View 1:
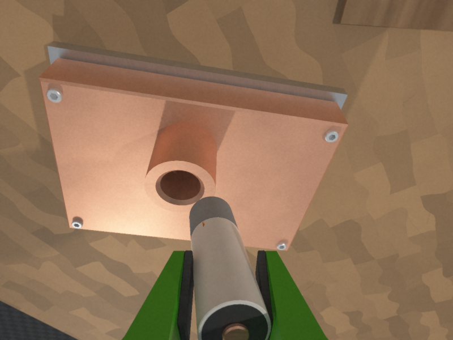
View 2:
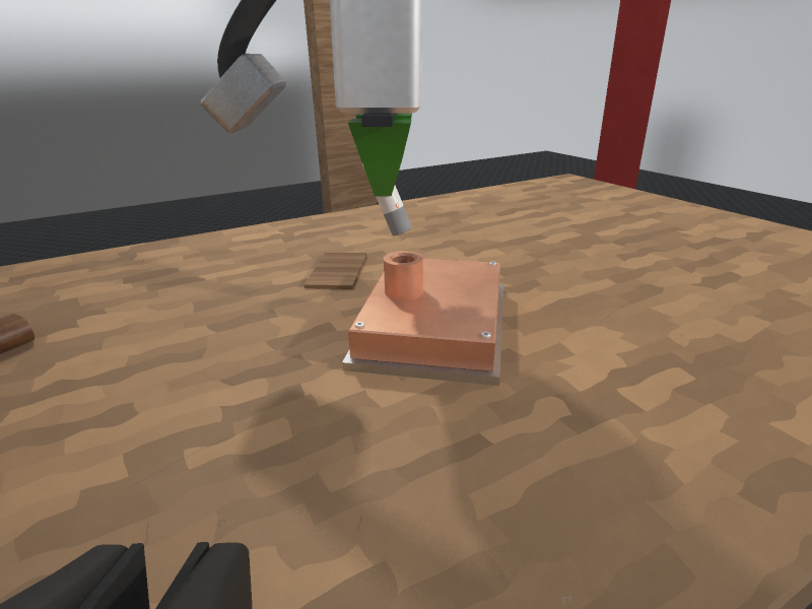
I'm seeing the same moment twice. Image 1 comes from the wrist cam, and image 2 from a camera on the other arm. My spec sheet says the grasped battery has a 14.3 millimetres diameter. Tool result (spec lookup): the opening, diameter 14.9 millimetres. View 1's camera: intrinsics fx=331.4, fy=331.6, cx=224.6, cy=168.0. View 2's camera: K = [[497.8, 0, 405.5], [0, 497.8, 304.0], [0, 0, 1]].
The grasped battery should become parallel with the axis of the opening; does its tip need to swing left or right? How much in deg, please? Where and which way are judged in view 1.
right, 5 deg

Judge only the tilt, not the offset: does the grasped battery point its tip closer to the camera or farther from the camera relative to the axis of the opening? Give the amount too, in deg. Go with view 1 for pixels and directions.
farther, 22 deg

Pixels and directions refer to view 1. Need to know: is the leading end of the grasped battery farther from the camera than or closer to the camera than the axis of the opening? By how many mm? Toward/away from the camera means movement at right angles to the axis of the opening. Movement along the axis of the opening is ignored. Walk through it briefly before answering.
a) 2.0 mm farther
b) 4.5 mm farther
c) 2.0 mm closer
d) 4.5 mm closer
View 1: tip at (210, 215), opening at (180, 188)
View 2: tip at (402, 231), opening at (403, 257)
Let g be the gap along the axis, d the offset away from view 1's camera, and s the offset to the right in view 1
s ≈ 11.5 mm
In view 1 it looks 7.5 mm out along the axis: 0.69 g + 0.72 d - 0.05 s = 7.5
In view 2 it looks 17.1 mm out along the axis: 0.93 g - 0.06 d + 0.36 s = 17.1
Solving: g = 13.8 mm, d = -2.0 mm
Answer: c
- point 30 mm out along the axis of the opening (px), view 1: (169, 258)
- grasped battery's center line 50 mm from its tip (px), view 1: (235, 332)
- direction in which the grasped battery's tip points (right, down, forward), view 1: [-0.13, -0.31, 0.94]
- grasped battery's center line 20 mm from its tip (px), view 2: (390, 203)
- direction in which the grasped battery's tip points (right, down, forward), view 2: [0.38, 0.88, 0.28]
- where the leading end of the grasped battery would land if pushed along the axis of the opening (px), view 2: (402, 251)
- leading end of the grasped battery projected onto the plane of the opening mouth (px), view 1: (212, 187)
